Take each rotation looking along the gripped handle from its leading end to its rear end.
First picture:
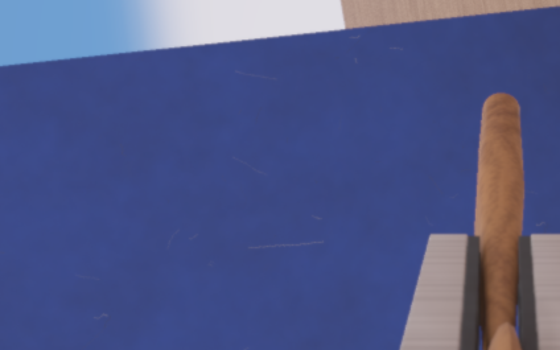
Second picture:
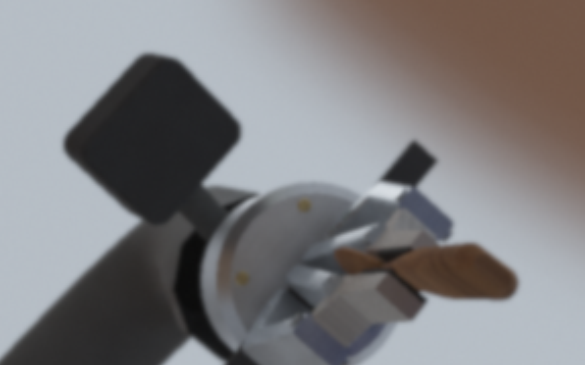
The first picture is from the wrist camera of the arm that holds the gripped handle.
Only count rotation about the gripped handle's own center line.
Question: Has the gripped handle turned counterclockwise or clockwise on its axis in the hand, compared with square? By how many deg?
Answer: counterclockwise, 5°
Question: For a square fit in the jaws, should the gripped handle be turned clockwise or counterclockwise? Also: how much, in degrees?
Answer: clockwise, 5°
